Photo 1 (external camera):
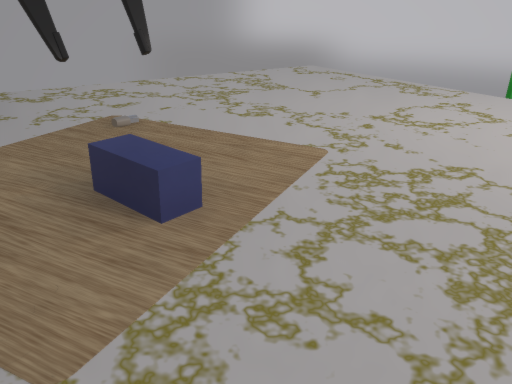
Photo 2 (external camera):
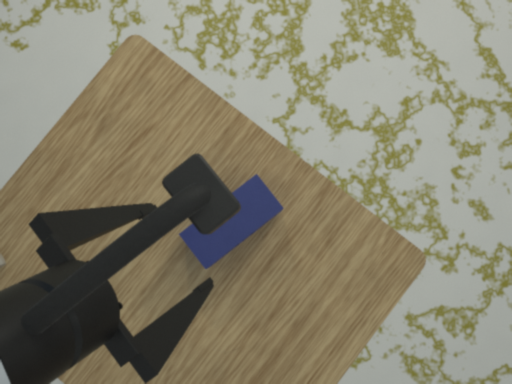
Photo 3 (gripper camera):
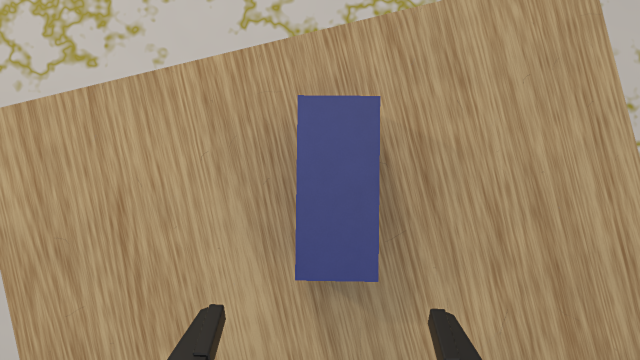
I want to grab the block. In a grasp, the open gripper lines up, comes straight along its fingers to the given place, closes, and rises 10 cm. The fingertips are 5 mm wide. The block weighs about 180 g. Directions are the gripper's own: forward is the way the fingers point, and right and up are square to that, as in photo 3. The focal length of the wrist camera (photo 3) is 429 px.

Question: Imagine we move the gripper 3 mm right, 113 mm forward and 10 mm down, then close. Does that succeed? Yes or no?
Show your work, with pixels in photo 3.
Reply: Open fingertips: (272, 184) and (394, 186)
Their height above the table: 16 mm
Way in: clear.
The fingers overlap it by 35 mm from their tips.
Width at the pads: 44 mm
Once gripped, the pads press on it head-on.
Weight: about 180 g
Center of mass: (336, 188)
The pads can hold that.
Answer: Yes
